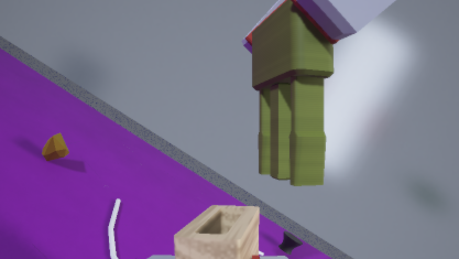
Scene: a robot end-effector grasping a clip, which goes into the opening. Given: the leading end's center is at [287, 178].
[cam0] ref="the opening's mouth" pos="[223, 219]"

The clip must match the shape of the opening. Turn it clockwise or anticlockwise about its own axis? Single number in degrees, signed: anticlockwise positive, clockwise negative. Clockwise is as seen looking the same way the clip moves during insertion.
-23
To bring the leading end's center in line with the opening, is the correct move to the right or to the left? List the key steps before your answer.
Leading end at [287, 178], opening at [223, 219]
Gap along the axis ≈ 11.8 mm
Pushed straight in, it lands at [286, 222]
Its miss has a component of 63.6 px to the right
Scale that way ≈ 3.68 px/mm
Offset = 63.6 / 3.68 = 17.3 mm
Final answer: left
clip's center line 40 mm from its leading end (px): [287, 28]
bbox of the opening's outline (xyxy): [193, 207, 245, 234]
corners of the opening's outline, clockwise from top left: [193, 233], [221, 207], [245, 208], [226, 234]
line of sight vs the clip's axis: 83°
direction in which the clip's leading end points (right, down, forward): [0.00, 0.99, 0.14]
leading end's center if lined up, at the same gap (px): [222, 176]
